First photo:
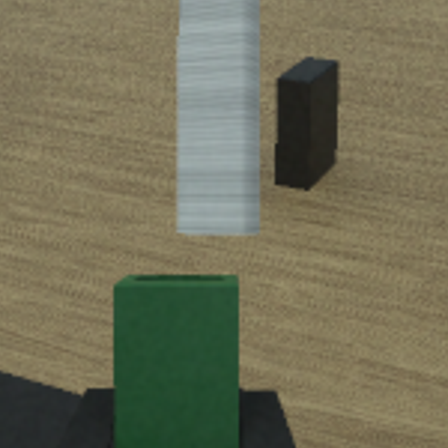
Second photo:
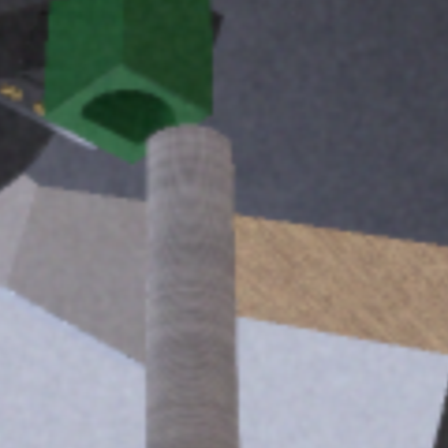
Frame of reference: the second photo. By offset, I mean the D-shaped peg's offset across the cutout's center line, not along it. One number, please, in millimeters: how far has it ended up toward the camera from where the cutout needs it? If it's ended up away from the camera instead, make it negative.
+1.1 mm
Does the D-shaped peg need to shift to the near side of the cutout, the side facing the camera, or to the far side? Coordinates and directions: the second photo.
far
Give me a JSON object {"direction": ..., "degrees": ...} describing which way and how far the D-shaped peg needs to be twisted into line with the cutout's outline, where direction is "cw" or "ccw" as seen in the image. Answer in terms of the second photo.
{"direction": "ccw", "degrees": 18}
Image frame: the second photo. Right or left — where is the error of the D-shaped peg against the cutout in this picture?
Right
